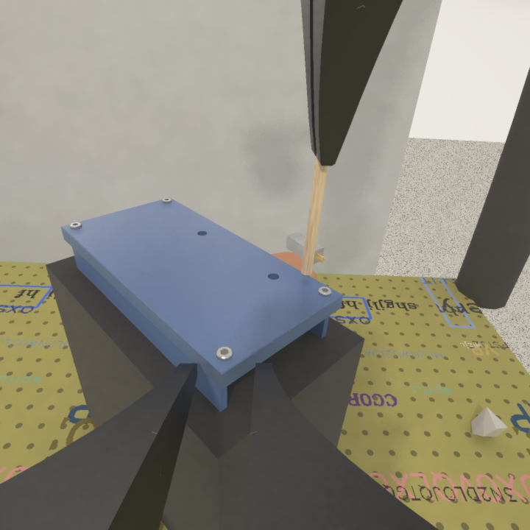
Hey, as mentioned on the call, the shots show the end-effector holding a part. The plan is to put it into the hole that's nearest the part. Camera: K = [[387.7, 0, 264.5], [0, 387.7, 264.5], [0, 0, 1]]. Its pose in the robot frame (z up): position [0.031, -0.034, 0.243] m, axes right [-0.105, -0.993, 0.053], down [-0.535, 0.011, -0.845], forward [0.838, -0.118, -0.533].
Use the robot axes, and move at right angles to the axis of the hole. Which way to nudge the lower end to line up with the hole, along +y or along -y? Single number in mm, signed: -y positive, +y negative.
-14.0
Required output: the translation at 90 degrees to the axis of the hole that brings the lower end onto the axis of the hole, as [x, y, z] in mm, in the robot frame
[0.9, 14.0, 0.0]
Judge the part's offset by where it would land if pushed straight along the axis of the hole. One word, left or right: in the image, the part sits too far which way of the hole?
right
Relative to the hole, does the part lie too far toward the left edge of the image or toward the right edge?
It lies too far toward the right edge.
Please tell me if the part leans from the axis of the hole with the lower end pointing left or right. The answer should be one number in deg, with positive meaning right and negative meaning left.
0
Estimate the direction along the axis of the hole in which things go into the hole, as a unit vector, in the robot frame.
[0.00, 0.00, -1.00]
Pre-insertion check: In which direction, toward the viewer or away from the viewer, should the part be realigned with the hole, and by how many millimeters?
Toward the viewer, 2.2 mm
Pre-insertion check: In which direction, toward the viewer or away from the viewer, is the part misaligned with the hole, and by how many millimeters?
Away from the viewer, 2.2 mm
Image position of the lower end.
[306, 272]
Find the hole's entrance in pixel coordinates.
[273, 276]
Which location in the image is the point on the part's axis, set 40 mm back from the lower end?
[318, 185]
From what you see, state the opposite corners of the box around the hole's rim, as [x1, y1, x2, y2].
[267, 273, 279, 279]
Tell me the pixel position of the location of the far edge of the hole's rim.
[274, 273]
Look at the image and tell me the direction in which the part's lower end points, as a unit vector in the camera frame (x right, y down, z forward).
[-0.06, 0.82, 0.56]
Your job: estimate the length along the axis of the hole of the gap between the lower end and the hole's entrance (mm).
2.6 mm
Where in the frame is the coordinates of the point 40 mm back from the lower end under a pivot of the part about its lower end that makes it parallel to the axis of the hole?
[318, 183]
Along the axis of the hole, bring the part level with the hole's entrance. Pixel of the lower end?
[305, 277]
